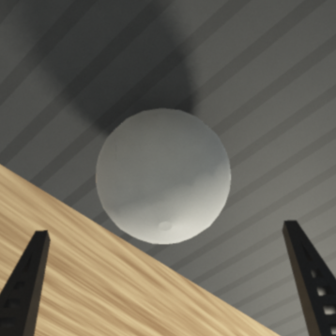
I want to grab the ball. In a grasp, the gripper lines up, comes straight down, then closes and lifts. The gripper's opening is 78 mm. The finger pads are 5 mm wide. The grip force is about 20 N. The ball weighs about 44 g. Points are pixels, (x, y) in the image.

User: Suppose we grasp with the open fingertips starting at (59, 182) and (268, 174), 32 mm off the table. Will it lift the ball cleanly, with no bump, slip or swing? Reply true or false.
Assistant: true
